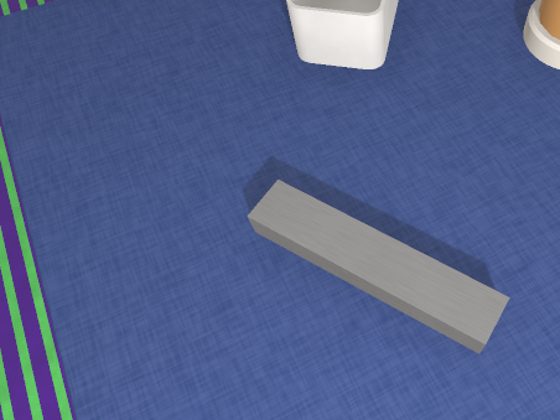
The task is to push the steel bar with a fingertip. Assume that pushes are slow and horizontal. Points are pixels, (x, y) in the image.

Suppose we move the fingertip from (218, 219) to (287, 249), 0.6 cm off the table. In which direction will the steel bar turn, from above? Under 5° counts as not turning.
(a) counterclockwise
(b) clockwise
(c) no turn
c
